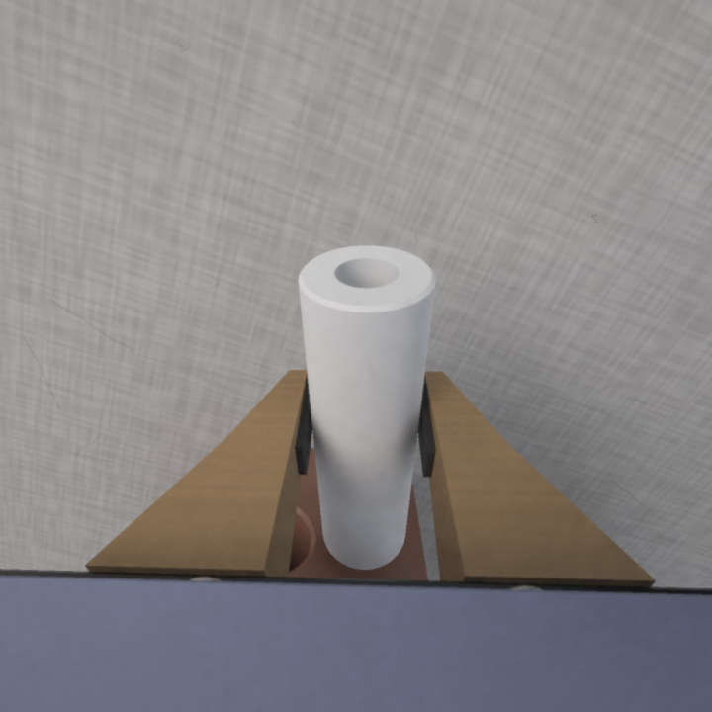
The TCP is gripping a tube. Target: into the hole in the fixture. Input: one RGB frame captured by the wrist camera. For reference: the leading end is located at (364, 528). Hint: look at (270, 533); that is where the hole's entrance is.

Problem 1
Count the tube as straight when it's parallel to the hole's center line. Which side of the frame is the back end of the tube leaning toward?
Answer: Left

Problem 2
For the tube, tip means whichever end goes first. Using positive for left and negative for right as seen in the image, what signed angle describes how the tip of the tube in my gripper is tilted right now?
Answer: -14°

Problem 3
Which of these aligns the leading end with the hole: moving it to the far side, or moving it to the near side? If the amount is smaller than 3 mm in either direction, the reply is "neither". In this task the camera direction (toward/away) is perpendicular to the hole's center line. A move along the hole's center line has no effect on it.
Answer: Near side

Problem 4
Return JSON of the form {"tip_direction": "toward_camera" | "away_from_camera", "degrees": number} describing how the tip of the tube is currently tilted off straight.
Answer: {"tip_direction": "away_from_camera", "degrees": 13}

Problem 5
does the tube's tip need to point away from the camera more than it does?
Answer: no

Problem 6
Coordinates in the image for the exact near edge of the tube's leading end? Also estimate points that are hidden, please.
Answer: (356, 568)

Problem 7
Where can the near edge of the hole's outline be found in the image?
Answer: (254, 568)

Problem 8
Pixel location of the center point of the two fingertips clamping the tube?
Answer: (365, 382)

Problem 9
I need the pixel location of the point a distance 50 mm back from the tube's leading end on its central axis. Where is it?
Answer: (365, 388)

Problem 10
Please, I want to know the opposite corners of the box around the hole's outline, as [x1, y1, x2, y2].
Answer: [227, 500, 311, 571]

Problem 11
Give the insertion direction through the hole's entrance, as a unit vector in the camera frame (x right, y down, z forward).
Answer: [-0.26, 0.85, 0.46]

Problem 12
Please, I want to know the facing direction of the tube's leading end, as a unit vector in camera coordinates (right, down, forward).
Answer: [0.01, 0.78, 0.62]

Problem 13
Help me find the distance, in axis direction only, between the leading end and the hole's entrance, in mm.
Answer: 6 mm

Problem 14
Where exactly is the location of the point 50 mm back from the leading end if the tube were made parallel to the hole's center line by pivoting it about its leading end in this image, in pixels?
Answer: (429, 370)

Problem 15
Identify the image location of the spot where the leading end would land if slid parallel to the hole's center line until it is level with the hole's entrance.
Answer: (357, 544)
